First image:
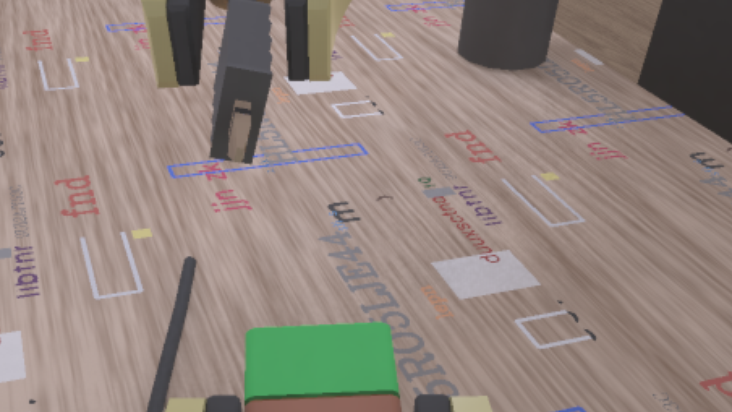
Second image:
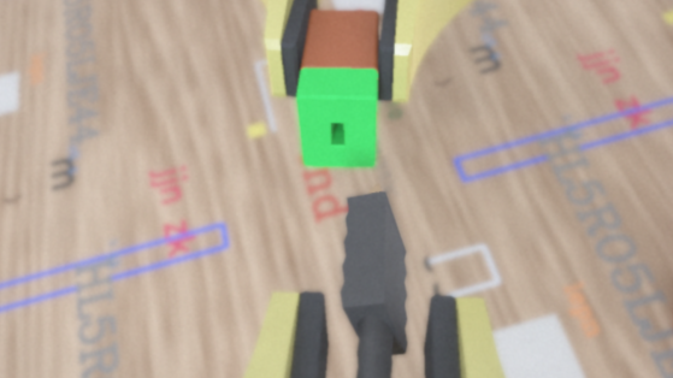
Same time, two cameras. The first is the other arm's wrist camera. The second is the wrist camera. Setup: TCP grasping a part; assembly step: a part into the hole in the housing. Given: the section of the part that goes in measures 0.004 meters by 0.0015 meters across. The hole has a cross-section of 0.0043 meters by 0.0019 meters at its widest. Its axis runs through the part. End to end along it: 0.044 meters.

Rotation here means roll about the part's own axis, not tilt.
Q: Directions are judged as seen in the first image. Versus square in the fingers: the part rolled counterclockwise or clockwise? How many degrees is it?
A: 15° clockwise
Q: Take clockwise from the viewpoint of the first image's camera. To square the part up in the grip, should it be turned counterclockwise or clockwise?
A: Counterclockwise
